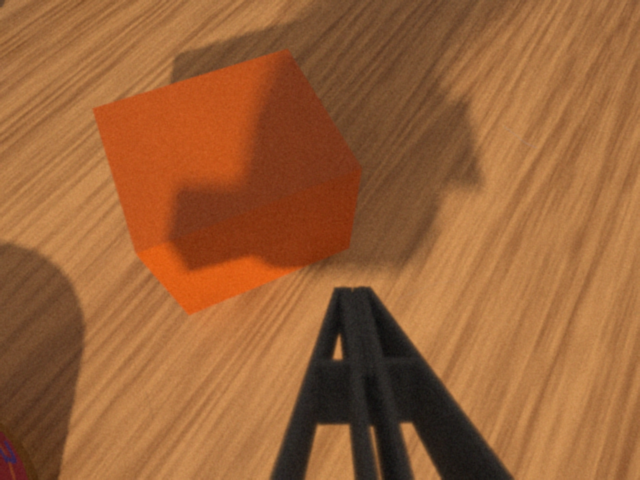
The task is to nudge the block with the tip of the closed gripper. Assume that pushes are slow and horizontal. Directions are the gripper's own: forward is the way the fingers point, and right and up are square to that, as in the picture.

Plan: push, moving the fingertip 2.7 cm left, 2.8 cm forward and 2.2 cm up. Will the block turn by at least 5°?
No.

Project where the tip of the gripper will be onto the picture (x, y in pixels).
(253, 193)

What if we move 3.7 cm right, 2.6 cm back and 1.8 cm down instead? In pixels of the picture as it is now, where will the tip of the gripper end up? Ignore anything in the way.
(528, 438)

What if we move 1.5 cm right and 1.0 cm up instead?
(411, 272)

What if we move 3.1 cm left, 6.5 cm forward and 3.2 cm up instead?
(251, 137)

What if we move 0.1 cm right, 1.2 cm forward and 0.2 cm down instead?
(351, 291)

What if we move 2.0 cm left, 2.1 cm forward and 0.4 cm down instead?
(280, 282)

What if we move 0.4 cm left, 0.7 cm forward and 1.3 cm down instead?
(335, 335)
